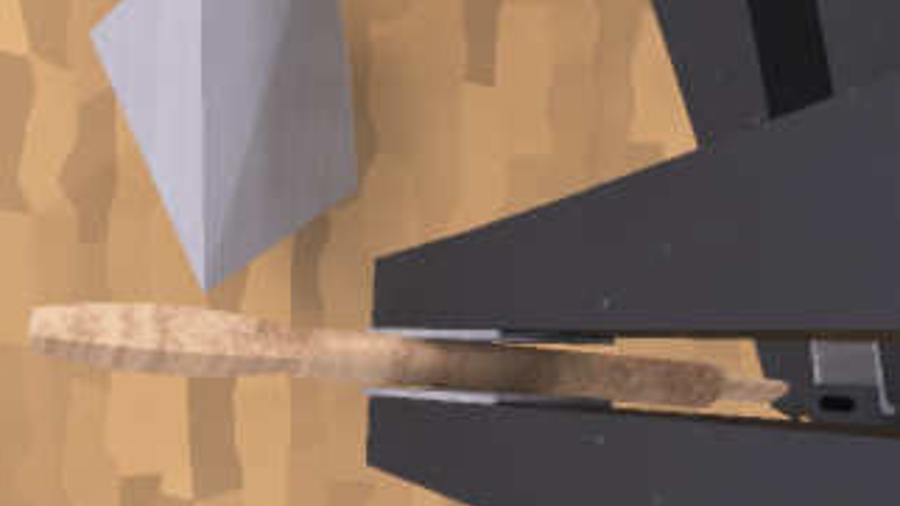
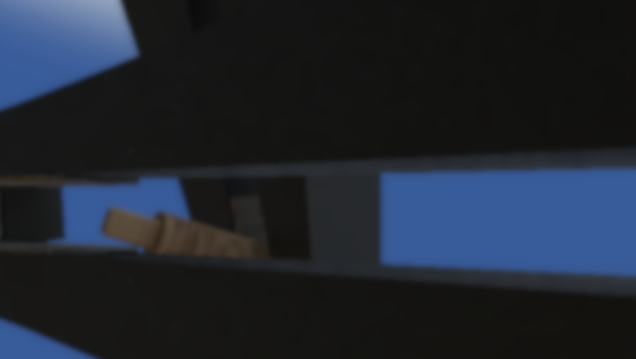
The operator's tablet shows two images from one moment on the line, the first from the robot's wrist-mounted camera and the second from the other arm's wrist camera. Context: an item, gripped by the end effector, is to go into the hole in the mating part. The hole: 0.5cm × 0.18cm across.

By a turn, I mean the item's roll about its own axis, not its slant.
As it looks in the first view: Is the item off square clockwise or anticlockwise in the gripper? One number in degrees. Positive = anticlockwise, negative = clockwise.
20.0

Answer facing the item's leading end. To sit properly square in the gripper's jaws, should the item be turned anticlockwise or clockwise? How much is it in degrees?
Anticlockwise, 20.0°
